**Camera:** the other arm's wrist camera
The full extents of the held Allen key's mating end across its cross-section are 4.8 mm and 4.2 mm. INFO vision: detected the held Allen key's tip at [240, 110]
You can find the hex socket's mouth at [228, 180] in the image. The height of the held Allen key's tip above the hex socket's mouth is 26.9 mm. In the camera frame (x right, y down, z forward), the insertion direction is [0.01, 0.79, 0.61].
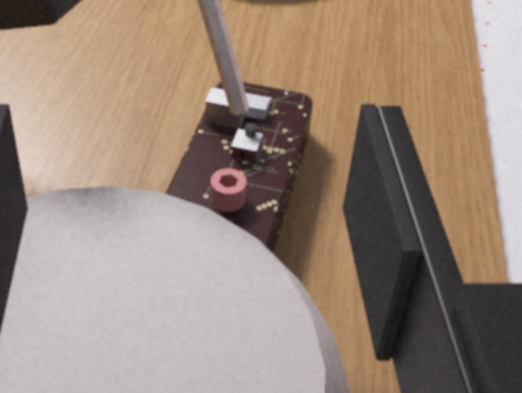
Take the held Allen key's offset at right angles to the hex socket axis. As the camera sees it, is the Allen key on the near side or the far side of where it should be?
the near side

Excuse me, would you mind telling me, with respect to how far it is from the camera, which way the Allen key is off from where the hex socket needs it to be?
Too near the camera

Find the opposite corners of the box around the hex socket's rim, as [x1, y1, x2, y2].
[218, 174, 238, 187]

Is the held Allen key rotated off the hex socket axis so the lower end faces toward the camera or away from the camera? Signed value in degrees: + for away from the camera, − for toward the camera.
-10

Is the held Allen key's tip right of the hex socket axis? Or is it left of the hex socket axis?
Right

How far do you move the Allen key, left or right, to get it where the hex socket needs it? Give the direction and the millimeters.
2.1 mm left

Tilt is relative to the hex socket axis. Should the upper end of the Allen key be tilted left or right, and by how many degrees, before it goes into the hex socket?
Right, 16 degrees

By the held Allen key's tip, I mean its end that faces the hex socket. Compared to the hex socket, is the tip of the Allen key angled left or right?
Right.

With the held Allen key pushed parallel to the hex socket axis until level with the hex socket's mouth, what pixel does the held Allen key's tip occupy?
[236, 189]

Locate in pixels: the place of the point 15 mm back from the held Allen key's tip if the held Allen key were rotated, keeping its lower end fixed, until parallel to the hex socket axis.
[242, 60]

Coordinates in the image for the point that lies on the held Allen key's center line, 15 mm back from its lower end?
[224, 56]

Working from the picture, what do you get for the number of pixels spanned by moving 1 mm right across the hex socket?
3.7
